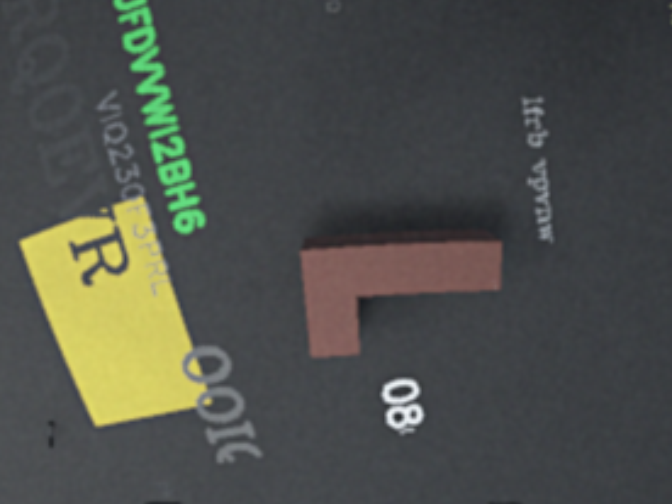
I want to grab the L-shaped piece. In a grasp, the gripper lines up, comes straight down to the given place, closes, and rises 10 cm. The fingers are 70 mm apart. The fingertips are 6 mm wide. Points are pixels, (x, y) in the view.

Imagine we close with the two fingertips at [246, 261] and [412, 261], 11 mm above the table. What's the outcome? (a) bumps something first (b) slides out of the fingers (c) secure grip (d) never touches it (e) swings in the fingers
a
